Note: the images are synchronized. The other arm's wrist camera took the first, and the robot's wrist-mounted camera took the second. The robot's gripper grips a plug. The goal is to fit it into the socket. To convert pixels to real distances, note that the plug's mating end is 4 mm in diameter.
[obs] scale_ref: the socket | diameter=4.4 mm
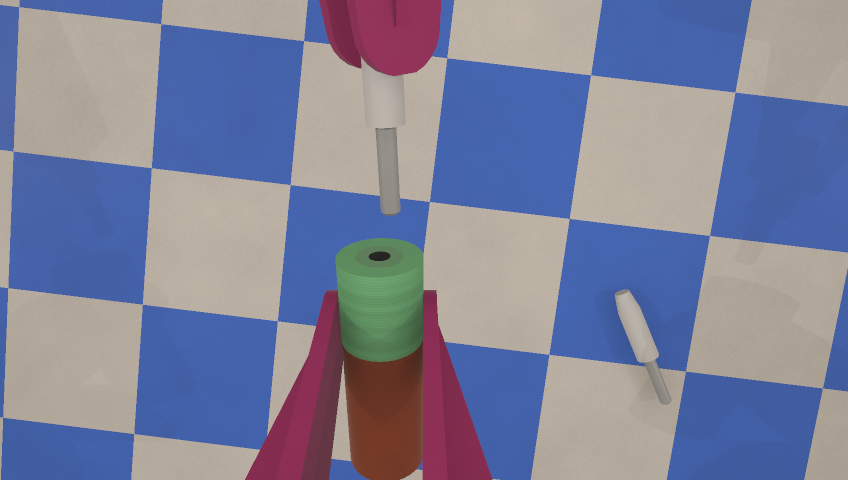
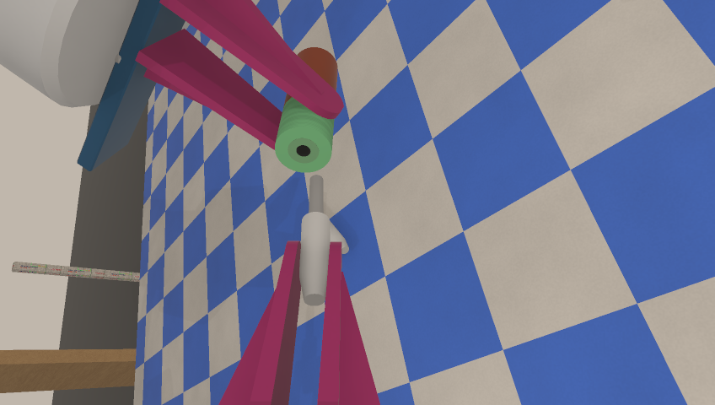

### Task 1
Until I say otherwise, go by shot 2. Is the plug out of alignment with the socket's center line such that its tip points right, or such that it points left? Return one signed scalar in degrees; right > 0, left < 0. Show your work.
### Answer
Tip at (316, 178)
30 mm back along its center line: (315, 255)
If it were straight, that would be at (308, 255)
The difference has a component of 6.8 px right
At about 3.95 px/mm, that's 6.8 / 3.95 = 1.7 mm
Its tail end leans asin(1.7 / 30) = 3° that way, so its tip points left
Answer: -3
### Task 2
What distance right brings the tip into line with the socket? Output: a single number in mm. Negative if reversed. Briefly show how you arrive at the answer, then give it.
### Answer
Tip at (316, 178), socket at (303, 150)
Gap along the axis ≈ 6.5 mm
Pushed straight in, it lands at (317, 165)
Its miss has a component of 16.3 px right
Scale that way ≈ 3.27 px/mm
Offset = 16.3 / 3.27 = 5.0 mm
Answer: -5.0
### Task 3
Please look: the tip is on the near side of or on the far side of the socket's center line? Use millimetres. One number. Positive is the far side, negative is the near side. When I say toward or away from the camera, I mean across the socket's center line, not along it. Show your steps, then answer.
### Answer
Shot 2: tip at (316, 178), socket at (303, 150)
Shot 1: tip at (390, 213), socket at (379, 256)
Let g be the gap along the axis, d the offset away from shot 2's camera, and s the offset to the right in shot 2
s ≈ 5.0 mm
In shot 2 it looks 7.6 mm out along the axis: 0.61 g + 0.79 d - 0.02 s = 7.6
In shot 1 it looks 8.6 mm out along the axis: 0.89 g + 0.16 d + 0.42 s = 8.6
Solving: g = 6.4 mm, d = 4.8 mm
Answer: +4.8
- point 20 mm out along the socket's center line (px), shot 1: (375, 158)
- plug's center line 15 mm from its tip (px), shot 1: (386, 140)
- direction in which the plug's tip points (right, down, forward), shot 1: [0.03, 0.93, 0.38]
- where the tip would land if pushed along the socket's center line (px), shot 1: (391, 242)
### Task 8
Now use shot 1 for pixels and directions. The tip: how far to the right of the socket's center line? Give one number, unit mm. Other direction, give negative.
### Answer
+2.5
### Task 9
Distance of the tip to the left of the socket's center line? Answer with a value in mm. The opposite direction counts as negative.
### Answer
-2.5
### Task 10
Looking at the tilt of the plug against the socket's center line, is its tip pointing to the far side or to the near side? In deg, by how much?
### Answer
3° to the near side
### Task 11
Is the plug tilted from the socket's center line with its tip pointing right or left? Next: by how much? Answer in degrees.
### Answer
2° right
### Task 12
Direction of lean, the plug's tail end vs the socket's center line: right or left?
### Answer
left
